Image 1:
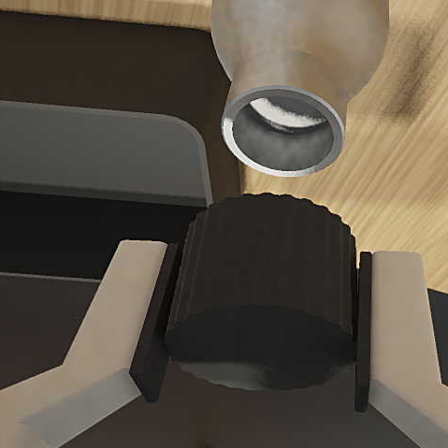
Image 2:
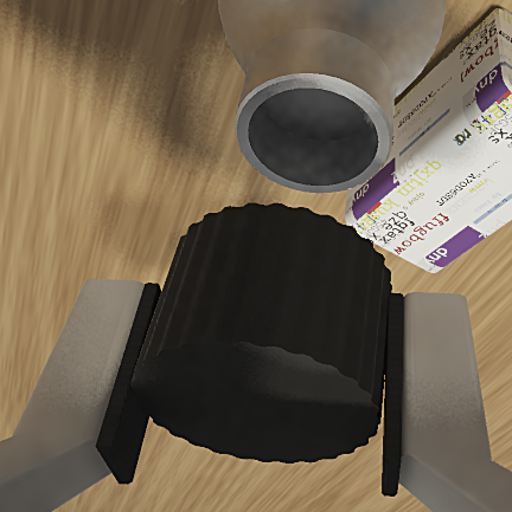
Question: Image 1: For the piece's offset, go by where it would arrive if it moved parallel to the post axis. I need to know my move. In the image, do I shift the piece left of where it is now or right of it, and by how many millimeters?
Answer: Left of it, 1.4 mm
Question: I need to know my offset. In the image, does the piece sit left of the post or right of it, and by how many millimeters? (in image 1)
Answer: Right of it, 1.4 mm
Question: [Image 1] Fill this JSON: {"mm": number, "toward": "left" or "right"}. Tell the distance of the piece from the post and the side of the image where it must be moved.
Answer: {"mm": 1.4, "toward": "left"}
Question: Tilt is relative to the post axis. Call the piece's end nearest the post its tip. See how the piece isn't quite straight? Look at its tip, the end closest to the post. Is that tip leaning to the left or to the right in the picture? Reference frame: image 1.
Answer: Left
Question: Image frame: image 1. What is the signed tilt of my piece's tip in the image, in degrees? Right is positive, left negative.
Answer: -2°
